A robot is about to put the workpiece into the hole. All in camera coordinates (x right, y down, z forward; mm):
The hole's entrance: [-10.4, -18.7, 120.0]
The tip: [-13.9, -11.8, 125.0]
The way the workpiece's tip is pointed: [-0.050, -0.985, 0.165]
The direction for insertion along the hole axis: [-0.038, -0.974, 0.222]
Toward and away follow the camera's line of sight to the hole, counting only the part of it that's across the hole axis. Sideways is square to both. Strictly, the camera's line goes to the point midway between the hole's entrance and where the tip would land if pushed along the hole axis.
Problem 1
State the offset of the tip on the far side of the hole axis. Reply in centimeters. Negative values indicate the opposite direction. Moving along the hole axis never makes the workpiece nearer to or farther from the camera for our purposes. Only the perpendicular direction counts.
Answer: +0.67
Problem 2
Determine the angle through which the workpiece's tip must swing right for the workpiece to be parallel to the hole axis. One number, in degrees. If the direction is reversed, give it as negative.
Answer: +1
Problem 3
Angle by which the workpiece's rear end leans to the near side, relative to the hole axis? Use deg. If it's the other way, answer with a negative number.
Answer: -3
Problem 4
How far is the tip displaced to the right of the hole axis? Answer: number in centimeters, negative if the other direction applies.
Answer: -0.31
